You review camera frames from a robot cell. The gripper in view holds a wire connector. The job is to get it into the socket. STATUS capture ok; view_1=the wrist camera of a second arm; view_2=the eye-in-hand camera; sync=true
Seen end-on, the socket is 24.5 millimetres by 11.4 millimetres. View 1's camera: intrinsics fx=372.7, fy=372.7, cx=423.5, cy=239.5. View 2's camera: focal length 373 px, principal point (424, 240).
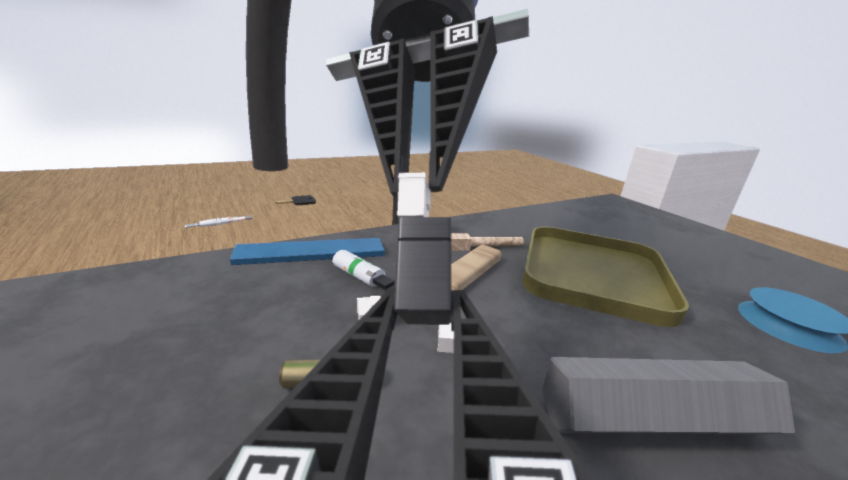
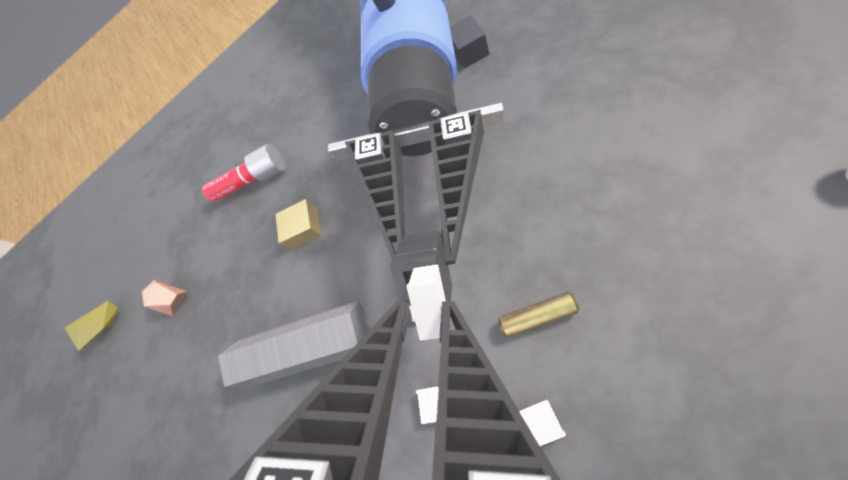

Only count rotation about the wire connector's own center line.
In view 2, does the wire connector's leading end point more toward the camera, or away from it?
Away
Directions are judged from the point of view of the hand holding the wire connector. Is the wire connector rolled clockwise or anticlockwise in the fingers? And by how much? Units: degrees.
Anticlockwise, 11°
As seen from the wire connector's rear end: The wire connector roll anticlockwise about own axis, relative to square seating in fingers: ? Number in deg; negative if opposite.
11
